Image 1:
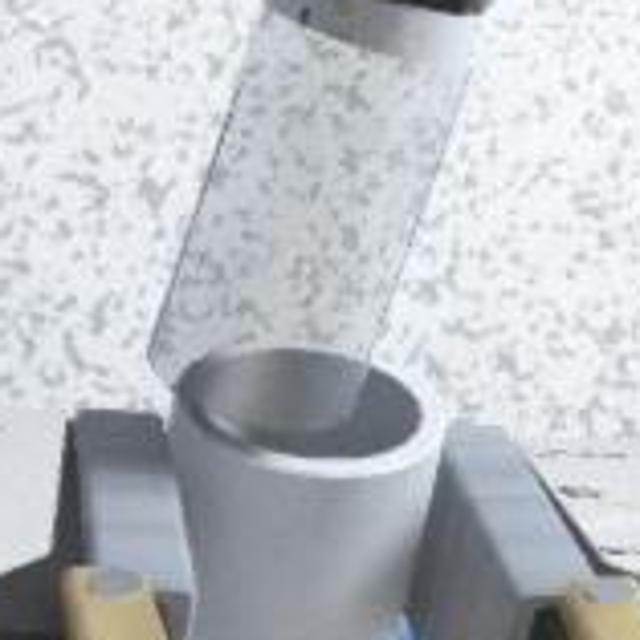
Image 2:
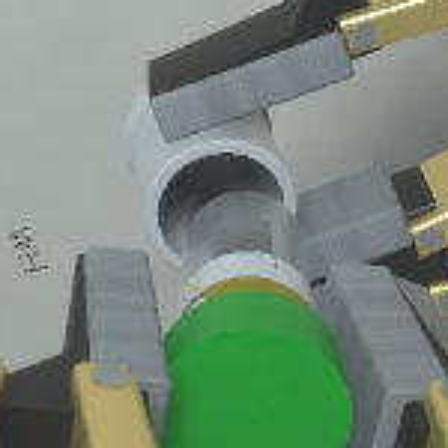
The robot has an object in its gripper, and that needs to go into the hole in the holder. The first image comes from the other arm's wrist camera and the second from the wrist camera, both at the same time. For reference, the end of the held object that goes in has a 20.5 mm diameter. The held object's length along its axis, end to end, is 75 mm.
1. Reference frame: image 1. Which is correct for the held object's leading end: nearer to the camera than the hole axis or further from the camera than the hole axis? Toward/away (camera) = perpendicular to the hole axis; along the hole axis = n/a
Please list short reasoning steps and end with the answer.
Image 1: tip at [245, 388], hole at [310, 401]
Image 2: tip at [243, 245], hole at [221, 211]
Let g be the gap along the axis, d the offset away from image 1's camera, and s the offset to the right in image 1
s ≈ -6.4 mm
In image 1 it looks 0.3 mm out along the axis: 0.88 g + 0.48 d + 0.01 s = 0.3
In image 2 it looks 1.7 mm across the axis (right is positive): -0.99 d + 0.16 s = 1.7
Solving: g = 1.9 mm, d = -2.8 mm
Answer: Nearer

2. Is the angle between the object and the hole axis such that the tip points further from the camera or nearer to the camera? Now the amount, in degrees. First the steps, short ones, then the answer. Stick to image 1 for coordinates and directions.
If it were straight, the object would be seen about 61° from end-on
It's seen about 68° from end-on
Its tail end leans 68 - 61 = 7° further from the camera, so its tip points nearer to the camera
Answer: Nearer, 7°

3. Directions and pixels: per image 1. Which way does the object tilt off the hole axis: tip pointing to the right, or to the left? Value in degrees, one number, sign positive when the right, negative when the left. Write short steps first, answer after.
Tip at [245, 388]
30 mm back along its center line: [346, 102]
If it were straight, that would be at [290, 100]
The difference has a component of 55.5 px to the right
At about 10.98 px/mm, that's 55.5 / 10.98 = 5.1 mm
Its tail end leans asin(5.1 / 30) = 10° that way, so its tip points to the left
Answer: -10
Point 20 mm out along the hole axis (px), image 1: [342, 218]
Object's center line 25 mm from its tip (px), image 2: [244, 291]
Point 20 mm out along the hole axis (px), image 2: [237, 261]
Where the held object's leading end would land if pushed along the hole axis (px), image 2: [241, 240]
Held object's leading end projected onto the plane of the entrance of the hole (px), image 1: [242, 405]

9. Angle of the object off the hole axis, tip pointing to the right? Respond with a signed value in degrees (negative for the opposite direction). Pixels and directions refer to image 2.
5

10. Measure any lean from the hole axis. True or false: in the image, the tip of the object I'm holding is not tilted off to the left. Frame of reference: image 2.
True
